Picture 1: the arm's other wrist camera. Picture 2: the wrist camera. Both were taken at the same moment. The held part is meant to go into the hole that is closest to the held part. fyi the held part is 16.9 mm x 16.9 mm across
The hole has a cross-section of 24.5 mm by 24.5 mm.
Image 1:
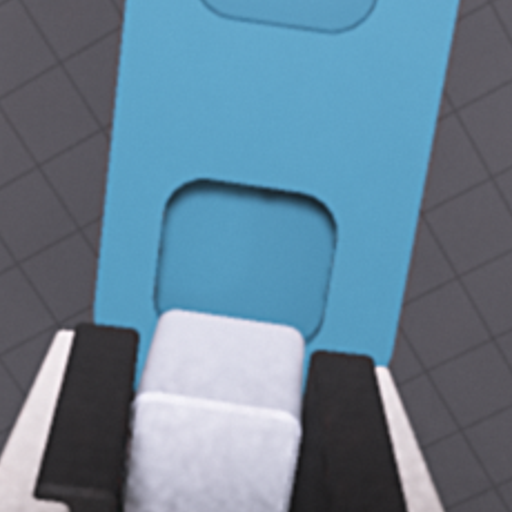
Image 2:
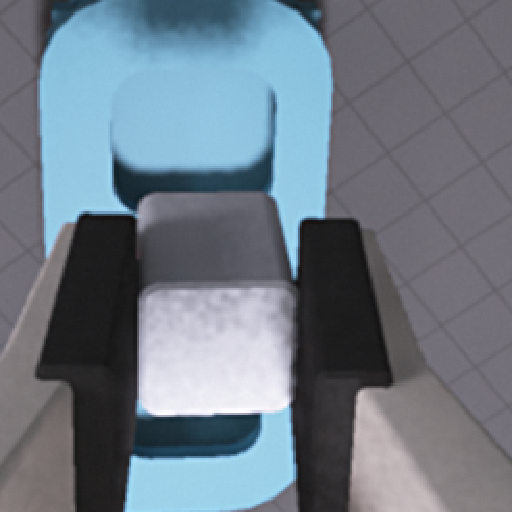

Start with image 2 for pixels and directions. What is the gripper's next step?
It's lined up and straight, so guide it straight in.
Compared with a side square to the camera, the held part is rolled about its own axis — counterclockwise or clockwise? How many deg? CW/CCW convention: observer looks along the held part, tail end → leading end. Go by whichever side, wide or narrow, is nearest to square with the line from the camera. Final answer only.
clockwise, 6.6°
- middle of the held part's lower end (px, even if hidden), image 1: (223, 382)
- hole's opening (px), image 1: (243, 267)
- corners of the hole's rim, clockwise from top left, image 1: (167, 172), (344, 198), (317, 358), (148, 333)
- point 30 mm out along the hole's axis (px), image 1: (227, 359)
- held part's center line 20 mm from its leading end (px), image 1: (208, 471)
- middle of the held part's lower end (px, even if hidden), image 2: (207, 250)
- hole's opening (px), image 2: (193, 144)
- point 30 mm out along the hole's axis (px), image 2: (205, 244)
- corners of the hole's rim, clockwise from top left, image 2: (110, 69), (278, 68), (271, 215), (112, 217)
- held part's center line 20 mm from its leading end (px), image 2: (217, 344)
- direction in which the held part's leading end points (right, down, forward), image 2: [-0.08, -0.38, 0.92]
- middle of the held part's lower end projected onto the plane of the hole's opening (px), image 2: (194, 137)
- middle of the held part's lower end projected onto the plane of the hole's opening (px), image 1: (242, 275)
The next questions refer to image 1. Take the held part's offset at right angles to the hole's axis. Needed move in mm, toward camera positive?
1.2 mm
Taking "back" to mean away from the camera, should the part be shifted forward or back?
forward
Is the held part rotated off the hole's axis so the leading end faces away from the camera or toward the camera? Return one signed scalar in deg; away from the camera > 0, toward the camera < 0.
0.0
